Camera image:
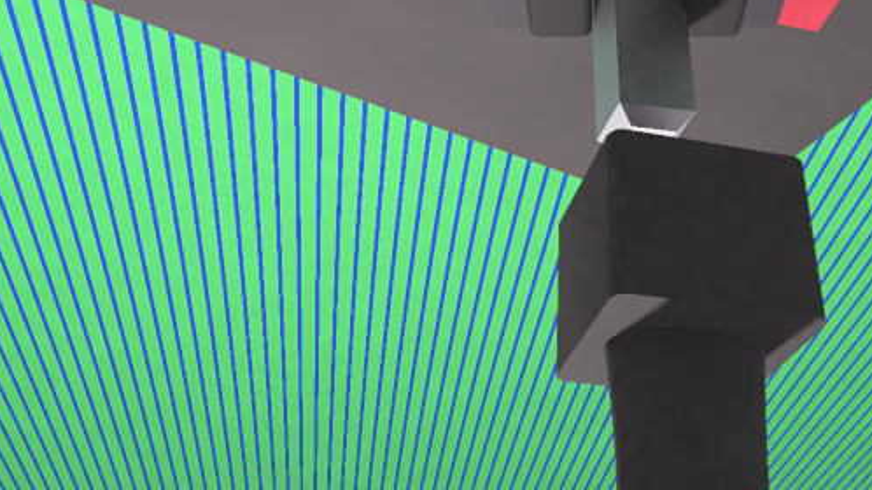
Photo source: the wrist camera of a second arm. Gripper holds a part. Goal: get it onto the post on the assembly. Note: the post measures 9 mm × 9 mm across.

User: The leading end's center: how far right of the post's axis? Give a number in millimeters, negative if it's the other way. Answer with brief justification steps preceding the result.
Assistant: Leading end at [675, 193], post at [646, 140]
Gap along the axis ≈ 11.4 mm
Pushed straight on, it lands at [667, 95]
Its miss has a component of 24.4 px right
Scale that way ≈ 9.14 px/mm
Offset = 24.4 / 9.14 = 2.7 mm
So: 2.7
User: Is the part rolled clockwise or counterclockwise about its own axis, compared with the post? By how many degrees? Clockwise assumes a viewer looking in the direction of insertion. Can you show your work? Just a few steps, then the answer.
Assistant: Across its leading end, its midline runs from [581, 179] to [766, 206]
Matched to the post, that would run from [581, 179] to [766, 206]
So it's rolled about 0°
So: 0°
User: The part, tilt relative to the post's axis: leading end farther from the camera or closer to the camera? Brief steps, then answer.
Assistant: If it were straight, the part would be seen about 64° from end-on
It's seen about 59° from end-on
Its tail end leans 64 - 59 = 5° closer to the camera, so its leading end points farther from the camera
So: Farther
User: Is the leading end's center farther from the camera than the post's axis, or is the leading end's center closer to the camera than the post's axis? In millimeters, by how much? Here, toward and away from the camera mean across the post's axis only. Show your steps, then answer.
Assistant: Leading end at [675, 193], post at [646, 140]
Gap along the axis ≈ 11.4 mm
Pushed straight on, it lands at [667, 95]
Its miss has a component of 43.1 px closer to the camera
Scale that way ≈ 4.52 px/mm
Offset = 43.1 / 4.52 = 9.5 mm
So: Closer, 9.5 mm
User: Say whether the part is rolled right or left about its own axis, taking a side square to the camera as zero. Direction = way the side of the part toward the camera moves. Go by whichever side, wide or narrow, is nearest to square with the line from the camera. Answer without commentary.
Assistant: Right
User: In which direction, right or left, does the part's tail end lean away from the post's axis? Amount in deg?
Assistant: Left, 1°
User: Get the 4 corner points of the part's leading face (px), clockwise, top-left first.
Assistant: [610, 124], [807, 156], [729, 250], [555, 226]
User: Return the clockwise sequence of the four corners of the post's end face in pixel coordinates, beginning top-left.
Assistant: [631, 126], [676, 131], [660, 153], [616, 148]
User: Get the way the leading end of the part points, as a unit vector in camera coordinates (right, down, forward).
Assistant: [-0.01, -0.78, 0.62]
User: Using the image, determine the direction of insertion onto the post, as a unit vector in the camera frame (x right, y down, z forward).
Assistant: [-0.04, -0.83, 0.55]
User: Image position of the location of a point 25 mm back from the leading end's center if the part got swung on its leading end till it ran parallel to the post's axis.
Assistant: [696, 453]
